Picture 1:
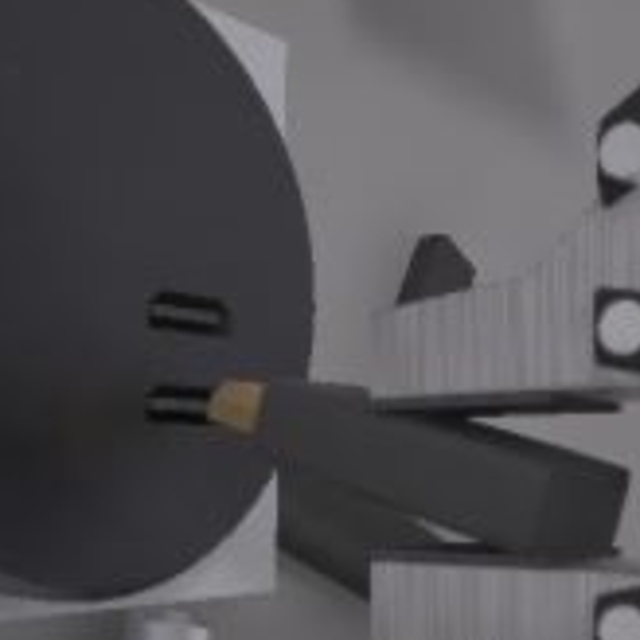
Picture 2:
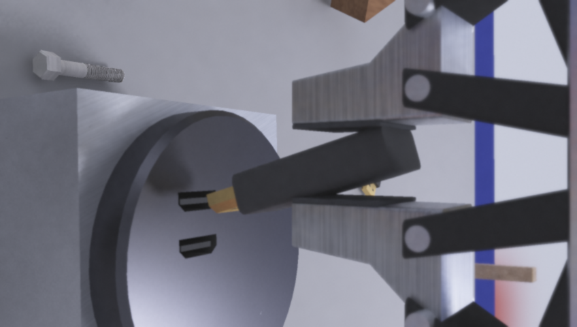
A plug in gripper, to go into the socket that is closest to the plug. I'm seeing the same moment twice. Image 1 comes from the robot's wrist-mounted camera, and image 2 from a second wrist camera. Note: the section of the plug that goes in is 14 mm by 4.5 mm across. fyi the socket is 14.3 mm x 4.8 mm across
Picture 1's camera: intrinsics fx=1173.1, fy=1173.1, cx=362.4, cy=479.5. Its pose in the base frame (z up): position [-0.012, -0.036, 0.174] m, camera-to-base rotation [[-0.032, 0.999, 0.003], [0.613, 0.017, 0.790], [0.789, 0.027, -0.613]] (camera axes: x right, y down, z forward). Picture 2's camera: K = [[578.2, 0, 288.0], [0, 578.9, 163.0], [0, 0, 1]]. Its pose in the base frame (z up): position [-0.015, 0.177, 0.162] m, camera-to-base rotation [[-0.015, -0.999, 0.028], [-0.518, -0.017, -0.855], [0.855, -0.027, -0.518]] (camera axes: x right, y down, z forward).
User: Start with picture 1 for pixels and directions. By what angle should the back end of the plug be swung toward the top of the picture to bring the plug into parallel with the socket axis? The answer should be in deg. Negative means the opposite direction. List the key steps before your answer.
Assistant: Leading end at (251, 401)
30 mm back along its center line: (453, 468)
If it were straight, that would be at (462, 397)
The difference has a component of 71.0 px toward the bottom of the picture
At about 9.6 px/mm, that's 71.0 / 9.6 = 7.4 mm
Its back end leans asin(7.4 / 30) = 14° that way, so its leading end points toward the top of the picture
Answer: +14
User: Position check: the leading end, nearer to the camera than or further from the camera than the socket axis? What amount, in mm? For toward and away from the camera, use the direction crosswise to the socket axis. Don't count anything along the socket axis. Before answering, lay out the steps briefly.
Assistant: Picture 1: leading end at (251, 401), socket at (189, 405)
Picture 2: leading end at (226, 202), socket at (197, 200)
Let g be the gap along the axis, d the offset away from picture 1's camera, and s the offset downward in picture 1
s ≈ -0.3 mm
In picture 1 it looks 7.3 mm out along the axis: 0.69 g + 0.72 d = 7.3
In picture 2 it looks 6.8 mm out along the axis: 0.76 g - 0.64 d - 0.08 s = 6.8
Solving: g = 9.7 mm, d = 0.9 mm
Answer: further, 0.9 mm
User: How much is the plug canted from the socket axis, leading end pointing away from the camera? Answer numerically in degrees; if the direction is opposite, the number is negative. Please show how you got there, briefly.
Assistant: If it were straight, the plug would be seen about 47° from end-on
It's seen about 47° from end-on
Its back end leans 47 - 47 = 0°
Answer: 0
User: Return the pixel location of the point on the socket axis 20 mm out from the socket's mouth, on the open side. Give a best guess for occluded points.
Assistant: (312, 403)
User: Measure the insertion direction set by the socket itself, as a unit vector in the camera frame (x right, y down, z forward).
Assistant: [-0.79, -0.03, 0.61]
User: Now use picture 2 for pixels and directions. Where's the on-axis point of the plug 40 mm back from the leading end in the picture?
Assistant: (377, 155)
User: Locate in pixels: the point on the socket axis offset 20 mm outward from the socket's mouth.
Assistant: (264, 201)
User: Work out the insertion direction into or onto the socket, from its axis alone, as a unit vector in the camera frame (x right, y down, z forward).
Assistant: [-0.85, 0.03, 0.52]
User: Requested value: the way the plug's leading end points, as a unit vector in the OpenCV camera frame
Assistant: [-0.82, 0.27, 0.50]
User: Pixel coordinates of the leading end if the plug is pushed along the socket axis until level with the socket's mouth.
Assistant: (195, 202)
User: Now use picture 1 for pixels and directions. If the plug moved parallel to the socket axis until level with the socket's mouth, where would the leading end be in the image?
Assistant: (195, 402)
